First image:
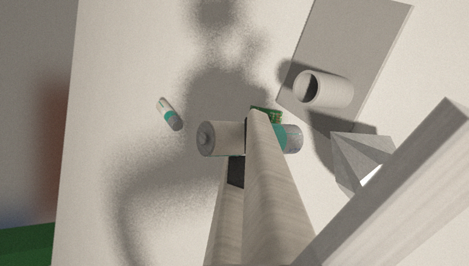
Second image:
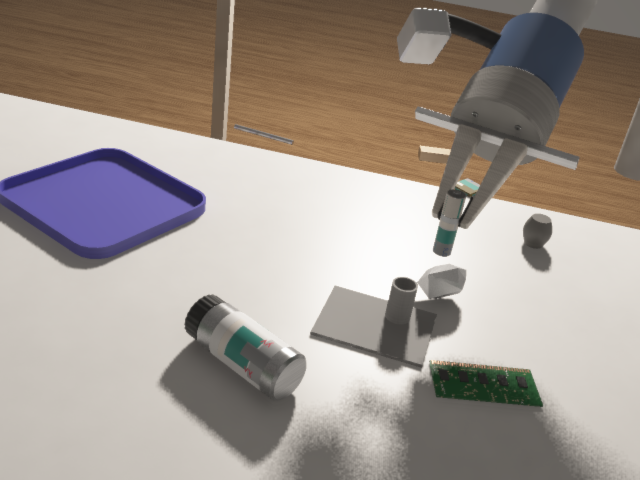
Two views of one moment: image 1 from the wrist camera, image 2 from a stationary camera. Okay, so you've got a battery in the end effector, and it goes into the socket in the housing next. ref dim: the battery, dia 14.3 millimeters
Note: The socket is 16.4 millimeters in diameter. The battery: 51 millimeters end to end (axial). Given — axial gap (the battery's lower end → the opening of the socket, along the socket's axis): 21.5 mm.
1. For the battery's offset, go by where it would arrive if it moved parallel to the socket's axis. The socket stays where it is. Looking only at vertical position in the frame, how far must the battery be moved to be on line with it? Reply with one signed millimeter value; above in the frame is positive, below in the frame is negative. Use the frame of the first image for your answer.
+27 mm
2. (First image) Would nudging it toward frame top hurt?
No
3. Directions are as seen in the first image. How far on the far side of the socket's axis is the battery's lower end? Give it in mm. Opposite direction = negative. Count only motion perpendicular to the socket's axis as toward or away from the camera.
-13
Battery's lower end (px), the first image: [292, 139]
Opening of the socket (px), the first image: [306, 87]
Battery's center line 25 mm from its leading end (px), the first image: [253, 138]
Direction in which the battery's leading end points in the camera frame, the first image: [0.79, 0.02, 0.61]
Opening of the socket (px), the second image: [405, 284]
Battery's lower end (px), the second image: [441, 251]
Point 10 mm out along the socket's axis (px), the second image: [407, 273]
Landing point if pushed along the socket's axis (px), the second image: [435, 275]
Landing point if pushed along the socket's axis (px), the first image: [320, 139]
